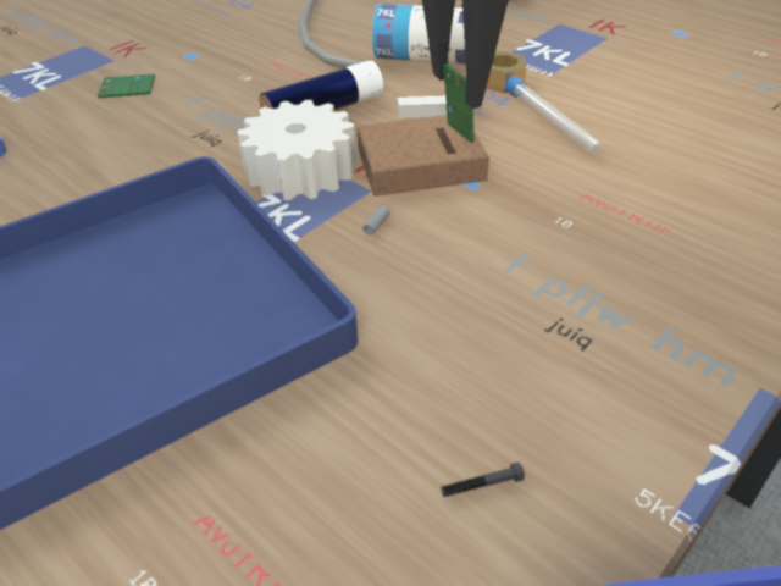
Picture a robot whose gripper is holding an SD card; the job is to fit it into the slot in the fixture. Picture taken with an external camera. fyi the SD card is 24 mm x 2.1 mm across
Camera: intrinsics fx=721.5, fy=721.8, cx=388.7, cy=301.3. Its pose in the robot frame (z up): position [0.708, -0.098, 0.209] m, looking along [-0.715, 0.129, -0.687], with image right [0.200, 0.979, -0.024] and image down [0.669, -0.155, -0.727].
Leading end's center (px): [460, 132]
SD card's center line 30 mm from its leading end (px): [457, 76]
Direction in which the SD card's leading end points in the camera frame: [0.12, 0.75, 0.66]
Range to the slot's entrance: 37.9 cm
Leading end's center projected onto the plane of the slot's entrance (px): [460, 141]
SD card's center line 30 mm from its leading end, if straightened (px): [463, 77]
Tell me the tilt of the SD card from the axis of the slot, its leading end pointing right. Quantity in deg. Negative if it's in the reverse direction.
+5
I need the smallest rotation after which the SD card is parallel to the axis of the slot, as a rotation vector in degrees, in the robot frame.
[-5, 3, 0]
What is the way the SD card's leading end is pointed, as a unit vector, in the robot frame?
[0.05, 0.08, -1.00]
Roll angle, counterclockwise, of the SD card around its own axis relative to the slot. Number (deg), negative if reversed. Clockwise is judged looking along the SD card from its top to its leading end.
+14
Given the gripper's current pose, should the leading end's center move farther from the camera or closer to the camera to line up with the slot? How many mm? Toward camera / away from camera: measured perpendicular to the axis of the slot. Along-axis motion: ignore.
Farther, 1 mm
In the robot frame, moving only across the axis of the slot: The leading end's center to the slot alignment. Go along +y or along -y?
-y
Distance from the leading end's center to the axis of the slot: 8 mm
